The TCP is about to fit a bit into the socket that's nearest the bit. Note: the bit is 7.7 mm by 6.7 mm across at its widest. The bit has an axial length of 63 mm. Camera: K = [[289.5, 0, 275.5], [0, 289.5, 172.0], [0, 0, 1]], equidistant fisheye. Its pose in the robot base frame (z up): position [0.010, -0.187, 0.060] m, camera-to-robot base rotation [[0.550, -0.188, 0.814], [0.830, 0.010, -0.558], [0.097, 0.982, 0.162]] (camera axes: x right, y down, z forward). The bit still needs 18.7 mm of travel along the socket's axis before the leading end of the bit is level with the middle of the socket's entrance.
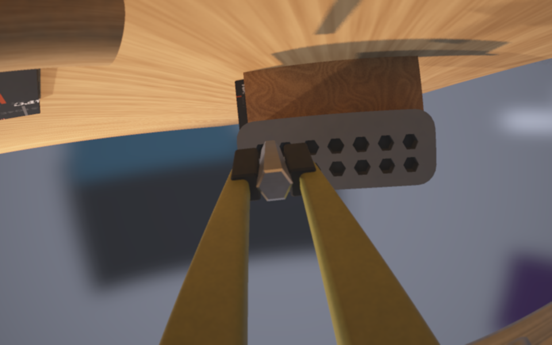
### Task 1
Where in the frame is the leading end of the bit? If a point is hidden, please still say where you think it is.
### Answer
x=270, y=148
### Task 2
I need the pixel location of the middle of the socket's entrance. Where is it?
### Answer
x=286, y=149
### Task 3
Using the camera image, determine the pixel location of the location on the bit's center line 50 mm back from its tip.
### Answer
x=273, y=172
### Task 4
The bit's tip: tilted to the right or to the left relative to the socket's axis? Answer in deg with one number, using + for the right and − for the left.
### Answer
-15
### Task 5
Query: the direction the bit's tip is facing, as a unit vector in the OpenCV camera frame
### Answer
[-0.03, -0.20, 0.98]
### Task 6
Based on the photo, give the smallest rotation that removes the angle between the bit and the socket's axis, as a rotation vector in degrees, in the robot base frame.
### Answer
[-1, -3, 15]
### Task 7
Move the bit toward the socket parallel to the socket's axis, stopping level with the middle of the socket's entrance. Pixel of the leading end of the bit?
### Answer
x=280, y=144
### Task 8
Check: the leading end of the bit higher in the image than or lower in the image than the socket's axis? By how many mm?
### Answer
higher, 2.4 mm
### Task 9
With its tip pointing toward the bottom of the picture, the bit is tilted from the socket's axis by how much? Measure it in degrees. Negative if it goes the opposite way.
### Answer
-1
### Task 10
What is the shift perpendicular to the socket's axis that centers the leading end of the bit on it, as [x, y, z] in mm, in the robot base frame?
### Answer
[0.9, 2.4, 2.7]
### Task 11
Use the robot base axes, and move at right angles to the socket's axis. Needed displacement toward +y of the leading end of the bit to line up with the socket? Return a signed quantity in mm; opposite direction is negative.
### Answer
2.4
